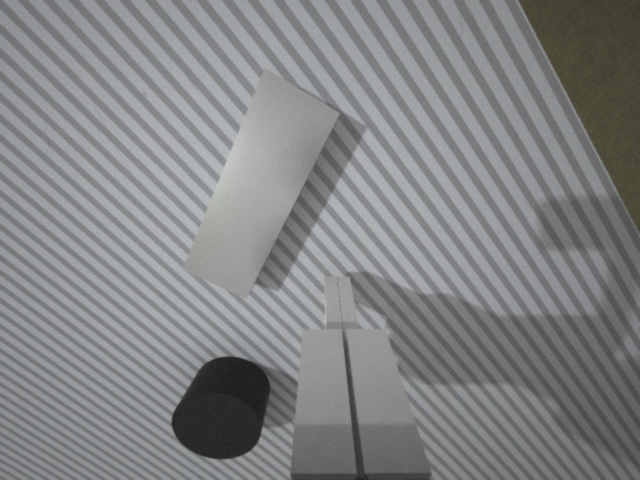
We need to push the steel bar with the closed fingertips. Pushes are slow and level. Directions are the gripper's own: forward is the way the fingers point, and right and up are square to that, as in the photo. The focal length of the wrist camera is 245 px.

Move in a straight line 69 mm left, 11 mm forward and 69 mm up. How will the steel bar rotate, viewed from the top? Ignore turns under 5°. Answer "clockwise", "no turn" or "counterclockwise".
clockwise

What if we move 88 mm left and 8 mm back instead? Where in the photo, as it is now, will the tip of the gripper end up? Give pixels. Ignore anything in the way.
[203, 296]

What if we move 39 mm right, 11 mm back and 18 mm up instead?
[401, 274]

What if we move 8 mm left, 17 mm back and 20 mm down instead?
[326, 328]

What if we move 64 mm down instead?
[335, 355]
